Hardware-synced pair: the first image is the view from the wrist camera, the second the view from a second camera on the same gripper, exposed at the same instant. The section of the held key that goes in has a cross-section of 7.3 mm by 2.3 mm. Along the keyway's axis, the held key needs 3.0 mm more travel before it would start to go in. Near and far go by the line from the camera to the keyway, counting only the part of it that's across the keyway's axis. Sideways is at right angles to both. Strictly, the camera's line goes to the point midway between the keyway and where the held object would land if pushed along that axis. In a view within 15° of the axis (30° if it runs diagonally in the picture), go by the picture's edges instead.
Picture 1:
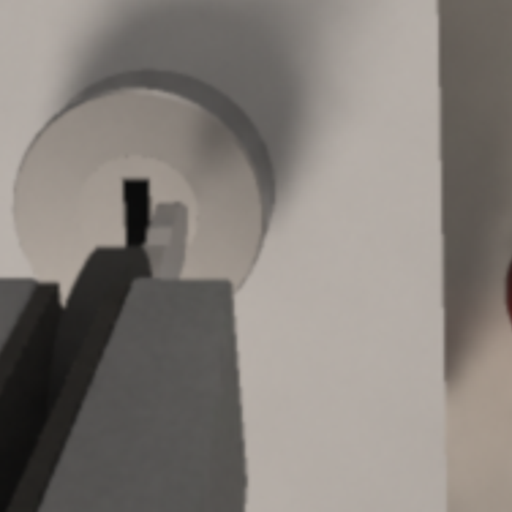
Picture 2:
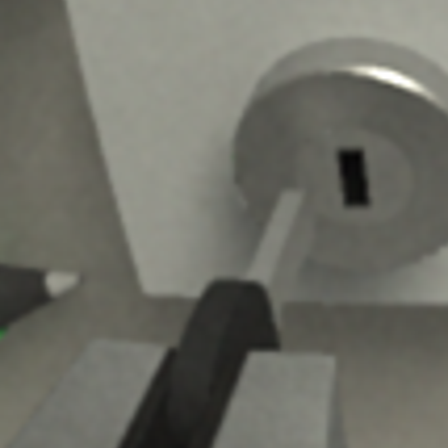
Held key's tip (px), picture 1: (176, 217)
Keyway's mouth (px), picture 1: (137, 213)
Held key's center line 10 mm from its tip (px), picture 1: (157, 265)
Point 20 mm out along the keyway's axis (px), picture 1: (74, 314)
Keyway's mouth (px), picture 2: (353, 178)
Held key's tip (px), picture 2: (305, 200)
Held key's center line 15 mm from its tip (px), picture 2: (269, 292)
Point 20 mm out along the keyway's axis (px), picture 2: (325, 302)
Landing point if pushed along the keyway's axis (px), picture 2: (309, 184)
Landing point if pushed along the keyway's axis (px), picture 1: (183, 205)

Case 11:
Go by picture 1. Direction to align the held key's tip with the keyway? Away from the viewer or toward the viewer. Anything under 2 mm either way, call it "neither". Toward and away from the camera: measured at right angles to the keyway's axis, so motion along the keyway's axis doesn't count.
Away

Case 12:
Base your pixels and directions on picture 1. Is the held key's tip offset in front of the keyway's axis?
Yes

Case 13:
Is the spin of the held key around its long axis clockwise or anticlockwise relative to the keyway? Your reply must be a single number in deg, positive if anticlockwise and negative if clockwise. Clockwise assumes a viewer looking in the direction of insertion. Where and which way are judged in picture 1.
0

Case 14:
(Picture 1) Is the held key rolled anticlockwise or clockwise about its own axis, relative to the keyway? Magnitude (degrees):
0°

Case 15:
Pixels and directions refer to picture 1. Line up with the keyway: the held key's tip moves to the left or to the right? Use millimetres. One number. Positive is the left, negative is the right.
4

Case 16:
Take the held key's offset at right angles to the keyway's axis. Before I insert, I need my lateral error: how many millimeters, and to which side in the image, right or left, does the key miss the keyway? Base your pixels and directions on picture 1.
4 mm, right

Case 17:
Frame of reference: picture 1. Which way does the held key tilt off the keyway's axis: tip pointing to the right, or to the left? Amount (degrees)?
3° left
